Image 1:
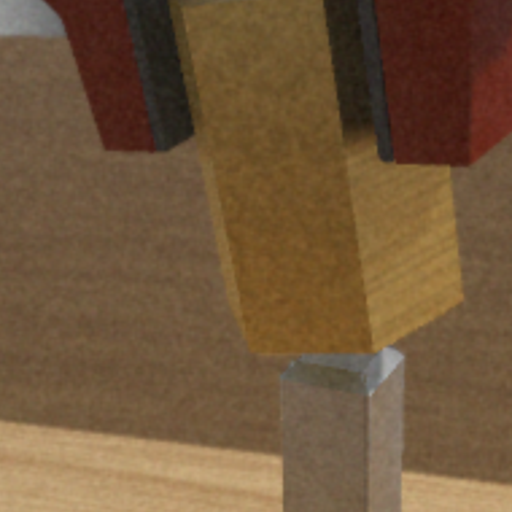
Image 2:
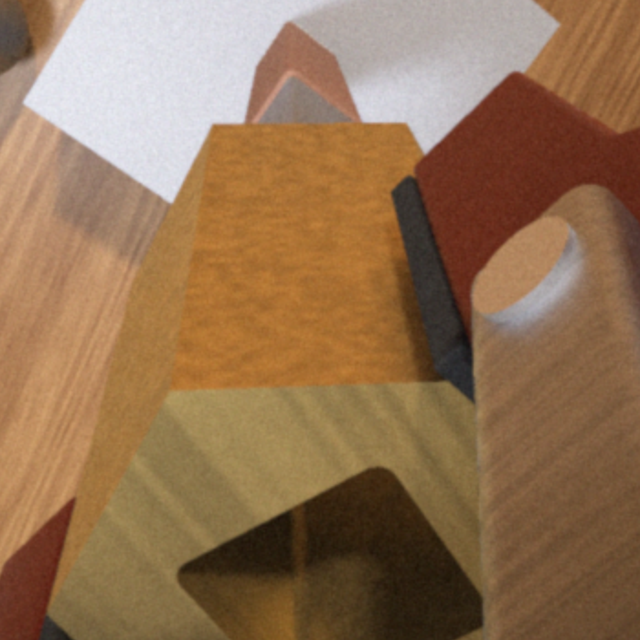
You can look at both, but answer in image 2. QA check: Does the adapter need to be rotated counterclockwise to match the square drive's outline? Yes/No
Yes
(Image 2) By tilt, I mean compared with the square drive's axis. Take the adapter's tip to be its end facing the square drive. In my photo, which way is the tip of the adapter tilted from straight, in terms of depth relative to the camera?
Toward the camera
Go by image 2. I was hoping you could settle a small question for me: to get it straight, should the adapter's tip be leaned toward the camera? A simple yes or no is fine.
No
